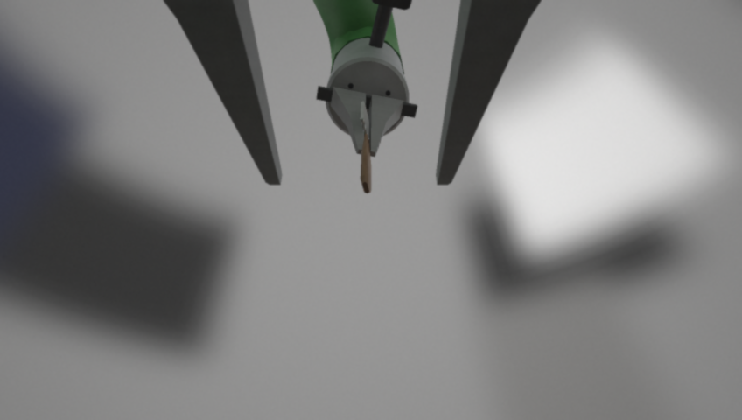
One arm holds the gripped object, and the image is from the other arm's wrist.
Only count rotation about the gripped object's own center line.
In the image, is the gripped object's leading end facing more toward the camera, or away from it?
toward

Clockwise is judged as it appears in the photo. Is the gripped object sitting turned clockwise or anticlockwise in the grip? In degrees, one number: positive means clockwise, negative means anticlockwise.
-24

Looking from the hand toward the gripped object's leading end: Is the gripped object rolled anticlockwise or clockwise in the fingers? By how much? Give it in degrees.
24 deg clockwise

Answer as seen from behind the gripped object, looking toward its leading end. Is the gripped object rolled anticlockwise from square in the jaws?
no

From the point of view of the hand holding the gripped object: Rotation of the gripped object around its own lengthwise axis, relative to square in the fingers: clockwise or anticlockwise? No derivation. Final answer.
clockwise
